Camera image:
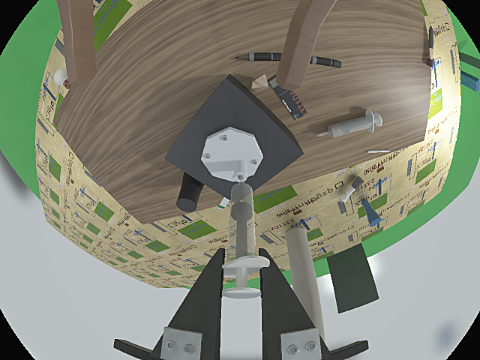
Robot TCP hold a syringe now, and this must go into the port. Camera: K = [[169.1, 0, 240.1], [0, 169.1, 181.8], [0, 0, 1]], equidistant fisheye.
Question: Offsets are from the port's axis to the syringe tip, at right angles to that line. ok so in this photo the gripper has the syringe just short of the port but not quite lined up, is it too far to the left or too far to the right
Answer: too far to the right
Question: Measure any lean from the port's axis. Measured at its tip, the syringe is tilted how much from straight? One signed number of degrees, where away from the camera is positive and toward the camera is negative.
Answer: +3°
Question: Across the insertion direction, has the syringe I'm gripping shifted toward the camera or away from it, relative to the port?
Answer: It has shifted toward the camera.
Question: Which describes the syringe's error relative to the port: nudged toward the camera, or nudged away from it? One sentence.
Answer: It's nudged toward the camera.
